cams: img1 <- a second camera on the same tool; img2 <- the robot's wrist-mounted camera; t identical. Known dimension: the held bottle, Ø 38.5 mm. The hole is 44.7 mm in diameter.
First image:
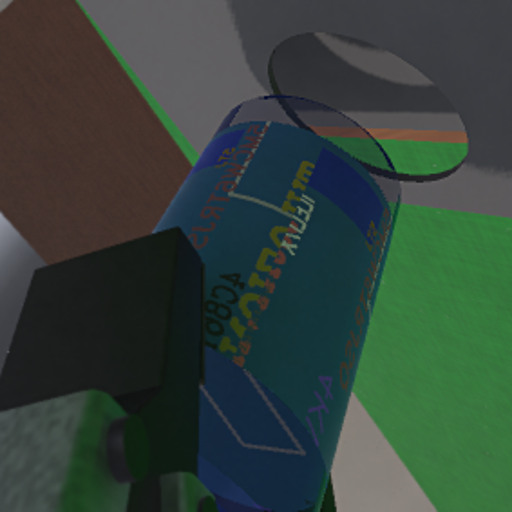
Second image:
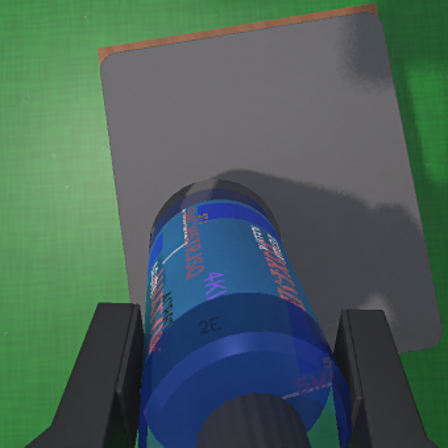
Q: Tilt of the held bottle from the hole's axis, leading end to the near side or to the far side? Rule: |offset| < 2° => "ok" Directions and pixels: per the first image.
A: far side
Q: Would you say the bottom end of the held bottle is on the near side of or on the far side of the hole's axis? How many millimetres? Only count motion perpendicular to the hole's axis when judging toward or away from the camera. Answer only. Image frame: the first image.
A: far side, 3 mm
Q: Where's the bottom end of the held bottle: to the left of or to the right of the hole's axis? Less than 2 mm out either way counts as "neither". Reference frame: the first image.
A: left
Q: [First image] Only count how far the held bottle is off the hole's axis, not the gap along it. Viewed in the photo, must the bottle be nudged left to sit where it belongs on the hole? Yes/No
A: No
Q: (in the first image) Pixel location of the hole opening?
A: [360, 110]
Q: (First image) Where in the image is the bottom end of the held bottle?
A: [306, 166]
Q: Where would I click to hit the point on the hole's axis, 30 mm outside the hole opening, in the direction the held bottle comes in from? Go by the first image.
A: [296, 226]
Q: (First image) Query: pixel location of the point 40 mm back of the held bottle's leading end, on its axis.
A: [230, 338]
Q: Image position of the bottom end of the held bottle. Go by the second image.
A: [213, 246]
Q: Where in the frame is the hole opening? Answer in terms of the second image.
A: [215, 246]
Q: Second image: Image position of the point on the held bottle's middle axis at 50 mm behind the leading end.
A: [237, 370]
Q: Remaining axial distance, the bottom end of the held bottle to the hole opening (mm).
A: 17 mm
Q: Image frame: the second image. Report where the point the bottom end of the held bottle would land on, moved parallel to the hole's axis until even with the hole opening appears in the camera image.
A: [216, 232]
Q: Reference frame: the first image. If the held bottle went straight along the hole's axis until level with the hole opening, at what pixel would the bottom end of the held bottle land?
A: [340, 106]
